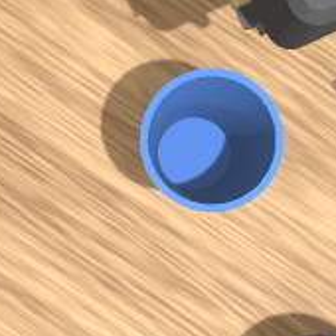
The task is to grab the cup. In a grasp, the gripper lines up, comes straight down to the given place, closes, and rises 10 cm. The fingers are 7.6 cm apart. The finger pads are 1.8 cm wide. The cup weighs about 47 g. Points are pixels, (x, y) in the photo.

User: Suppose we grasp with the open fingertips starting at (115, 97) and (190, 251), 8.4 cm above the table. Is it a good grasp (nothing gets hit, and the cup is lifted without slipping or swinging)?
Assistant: No
